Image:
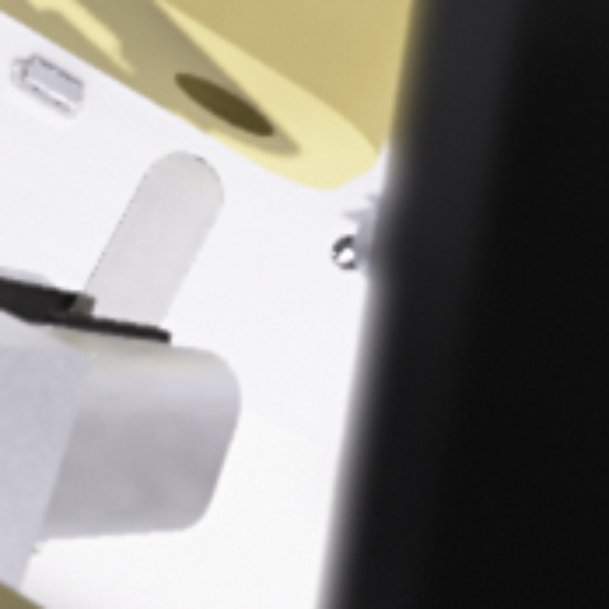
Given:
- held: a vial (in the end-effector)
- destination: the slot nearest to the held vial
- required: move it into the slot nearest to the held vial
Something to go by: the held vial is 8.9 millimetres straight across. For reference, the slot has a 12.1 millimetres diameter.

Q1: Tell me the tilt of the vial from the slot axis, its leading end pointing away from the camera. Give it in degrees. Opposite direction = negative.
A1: -0.1

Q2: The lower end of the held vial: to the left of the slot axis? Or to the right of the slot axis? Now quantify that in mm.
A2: right, 0.4 mm

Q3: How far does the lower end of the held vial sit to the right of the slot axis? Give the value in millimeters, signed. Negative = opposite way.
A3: 0.4
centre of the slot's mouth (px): [224, 105]
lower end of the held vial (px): [201, 159]
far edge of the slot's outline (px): [218, 117]
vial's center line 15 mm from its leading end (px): [136, 279]
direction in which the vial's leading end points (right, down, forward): [0.45, -0.89, 0.08]
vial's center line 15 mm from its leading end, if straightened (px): [136, 279]
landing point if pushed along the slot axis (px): [227, 109]
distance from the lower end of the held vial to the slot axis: 0.7 mm
